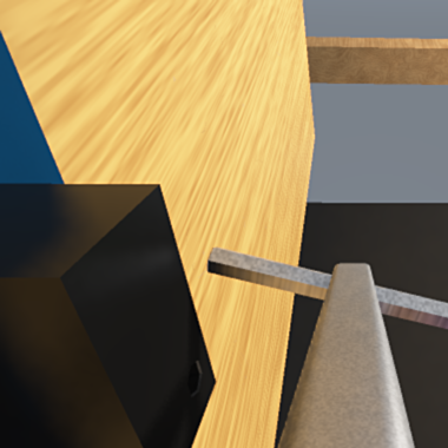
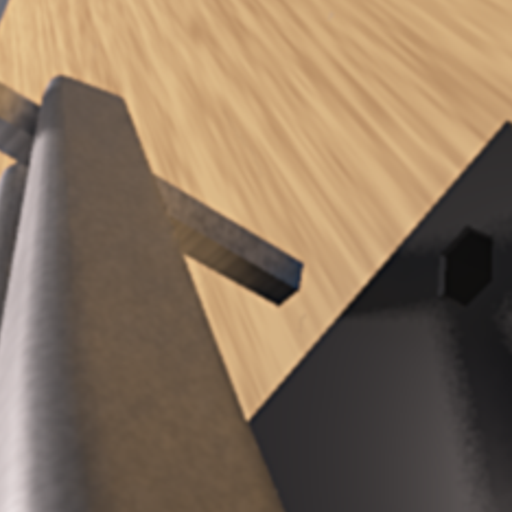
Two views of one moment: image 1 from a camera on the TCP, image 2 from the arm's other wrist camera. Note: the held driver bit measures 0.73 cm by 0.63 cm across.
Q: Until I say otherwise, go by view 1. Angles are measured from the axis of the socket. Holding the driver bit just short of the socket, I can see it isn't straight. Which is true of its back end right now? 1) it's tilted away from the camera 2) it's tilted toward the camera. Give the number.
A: 1

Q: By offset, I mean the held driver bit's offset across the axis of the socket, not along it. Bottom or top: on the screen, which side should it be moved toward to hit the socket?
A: bottom

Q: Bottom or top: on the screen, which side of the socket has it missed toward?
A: top

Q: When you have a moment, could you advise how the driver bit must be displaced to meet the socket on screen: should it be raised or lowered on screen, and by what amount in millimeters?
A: Lowered, 29.2 mm

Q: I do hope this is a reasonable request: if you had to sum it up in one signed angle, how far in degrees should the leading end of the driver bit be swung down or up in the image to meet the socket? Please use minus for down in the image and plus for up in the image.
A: -13.6°
